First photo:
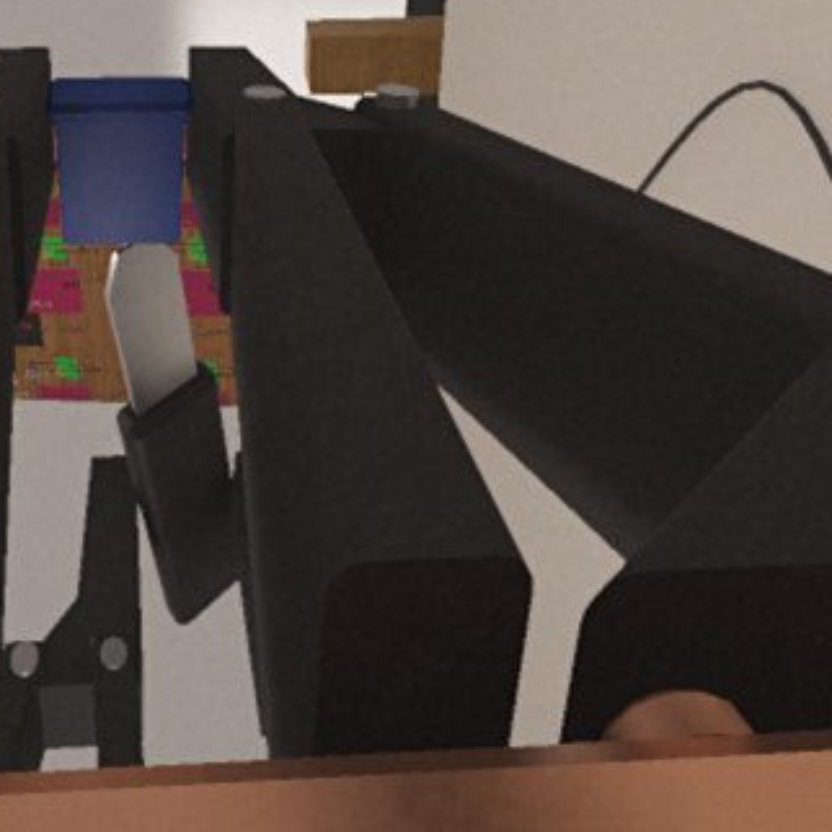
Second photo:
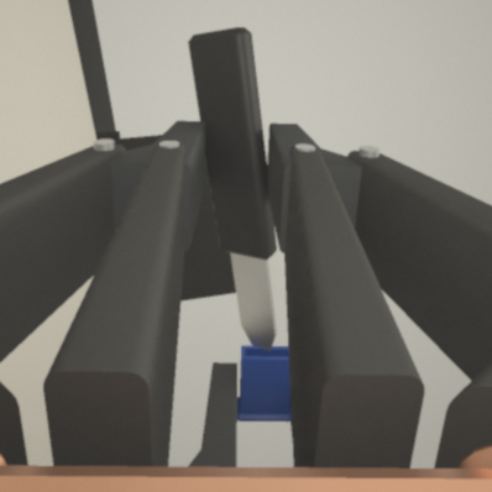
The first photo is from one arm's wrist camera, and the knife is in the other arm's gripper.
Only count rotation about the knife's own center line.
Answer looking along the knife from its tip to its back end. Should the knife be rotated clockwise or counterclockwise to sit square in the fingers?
Clockwise
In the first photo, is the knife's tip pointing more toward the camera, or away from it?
Toward
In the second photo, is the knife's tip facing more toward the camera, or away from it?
Away
